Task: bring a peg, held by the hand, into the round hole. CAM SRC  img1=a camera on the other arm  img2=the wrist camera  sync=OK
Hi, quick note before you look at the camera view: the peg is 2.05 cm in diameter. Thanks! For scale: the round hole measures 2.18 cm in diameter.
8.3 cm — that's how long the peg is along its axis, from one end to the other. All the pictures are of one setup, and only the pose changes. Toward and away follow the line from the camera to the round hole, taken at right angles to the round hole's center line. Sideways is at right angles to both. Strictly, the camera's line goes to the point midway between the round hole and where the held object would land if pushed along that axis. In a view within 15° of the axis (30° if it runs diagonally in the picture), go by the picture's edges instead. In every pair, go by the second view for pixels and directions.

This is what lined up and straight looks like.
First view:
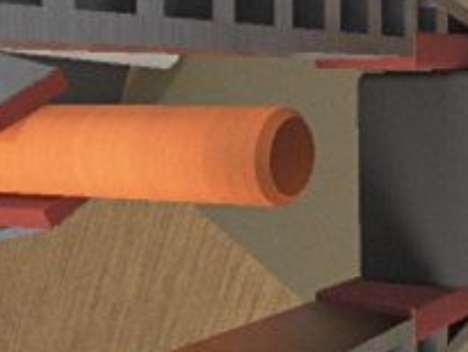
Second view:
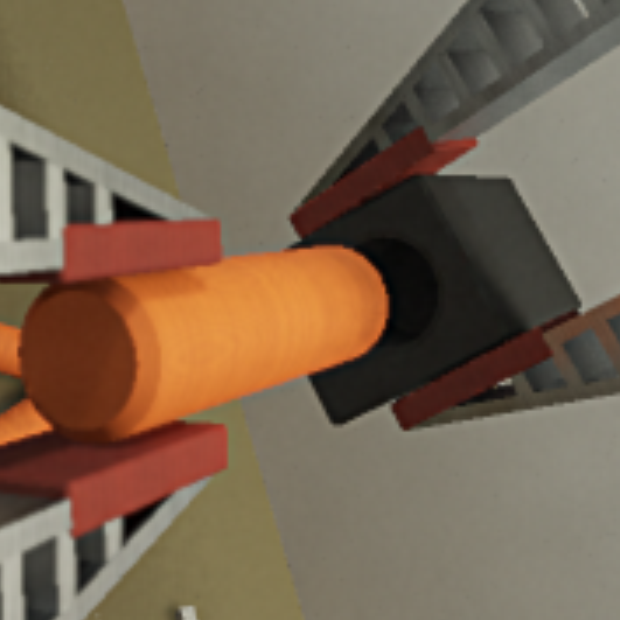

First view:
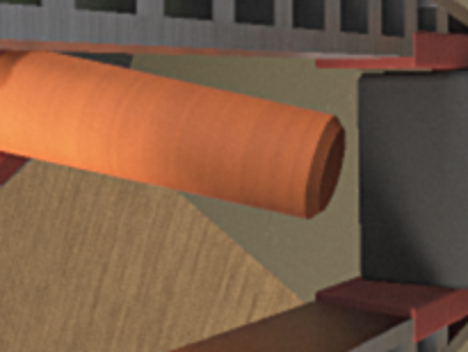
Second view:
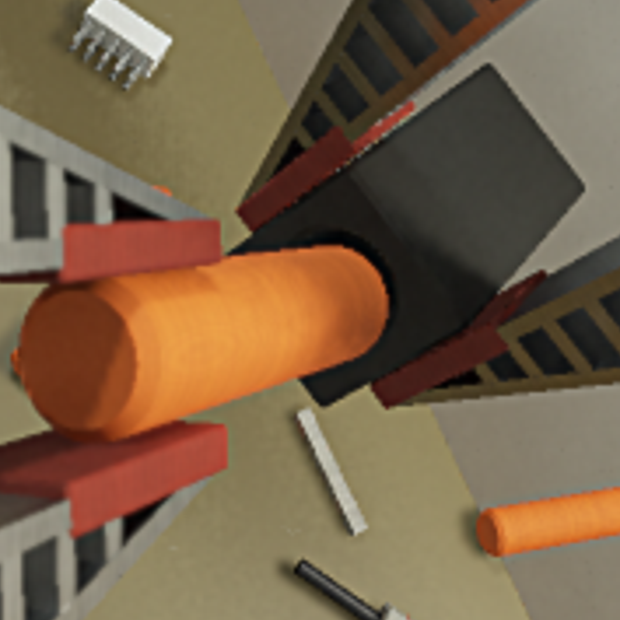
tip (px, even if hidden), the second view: [336, 302]
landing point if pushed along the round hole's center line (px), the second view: [364, 277]
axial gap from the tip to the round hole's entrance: 11.6 mm

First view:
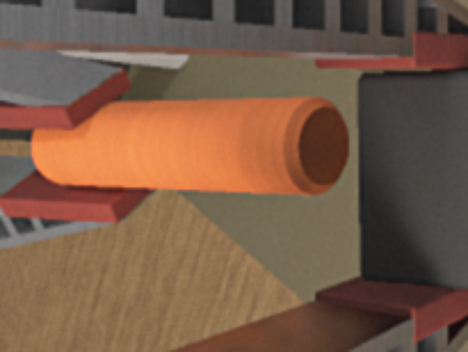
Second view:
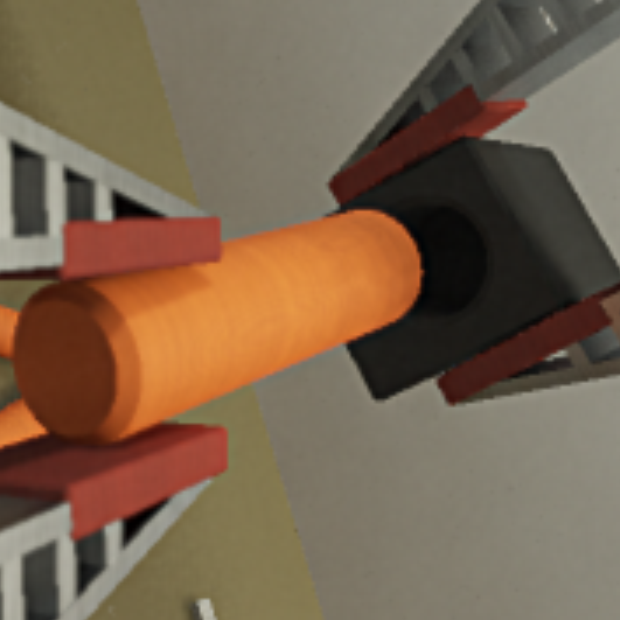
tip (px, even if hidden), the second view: [371, 266]
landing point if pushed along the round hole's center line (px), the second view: [406, 261]
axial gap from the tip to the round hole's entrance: 19.1 mm

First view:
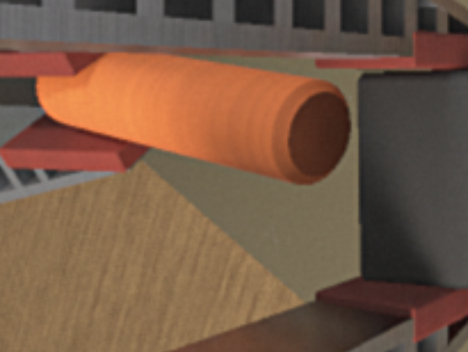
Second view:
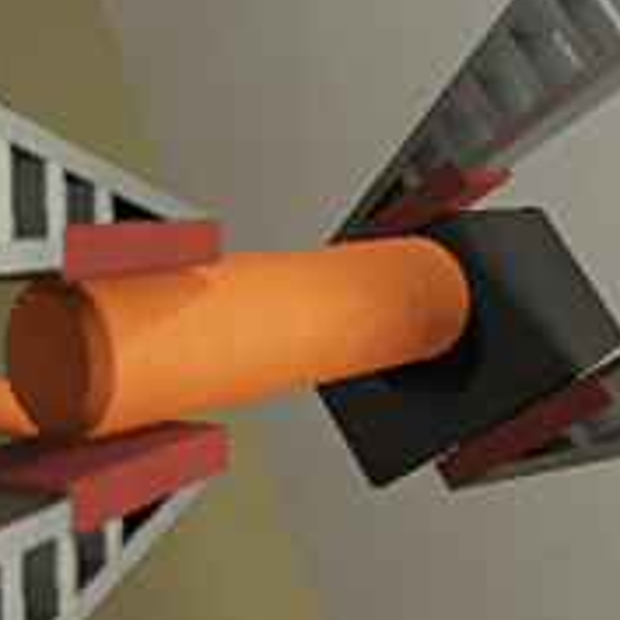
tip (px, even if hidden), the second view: [421, 296]
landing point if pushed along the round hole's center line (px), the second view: [442, 290]
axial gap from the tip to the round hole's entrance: 12.4 mm

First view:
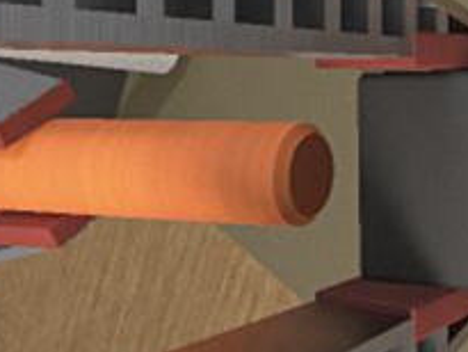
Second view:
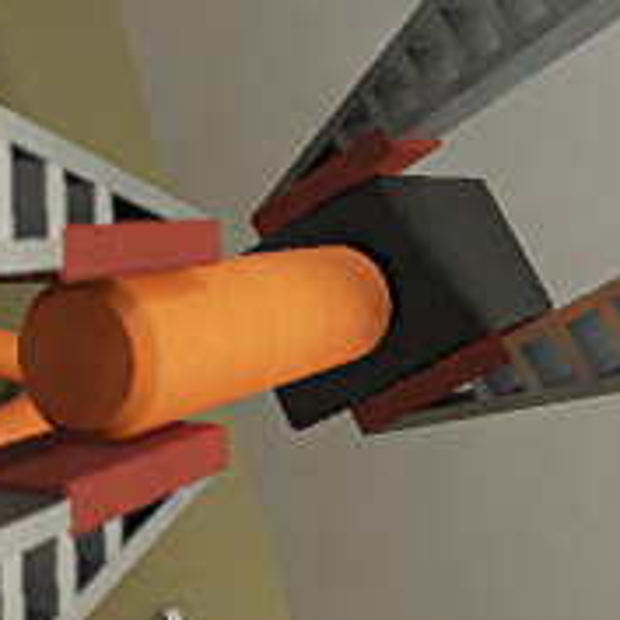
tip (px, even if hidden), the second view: [339, 303]
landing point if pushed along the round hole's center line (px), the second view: [371, 295]
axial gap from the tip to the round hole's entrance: 16.6 mm
